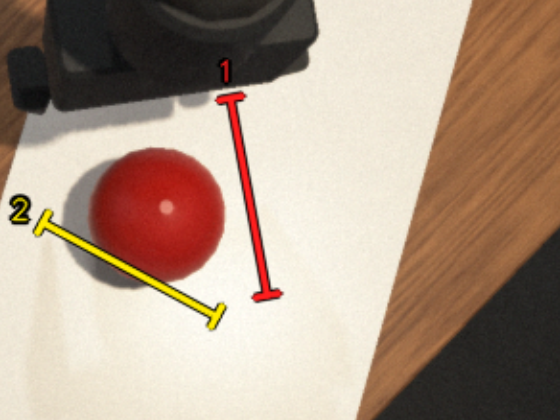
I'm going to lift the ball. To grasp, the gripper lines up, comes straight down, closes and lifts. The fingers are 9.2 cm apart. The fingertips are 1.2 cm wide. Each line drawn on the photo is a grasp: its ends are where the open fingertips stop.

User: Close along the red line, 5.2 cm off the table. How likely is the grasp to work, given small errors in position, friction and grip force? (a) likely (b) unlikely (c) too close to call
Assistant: b
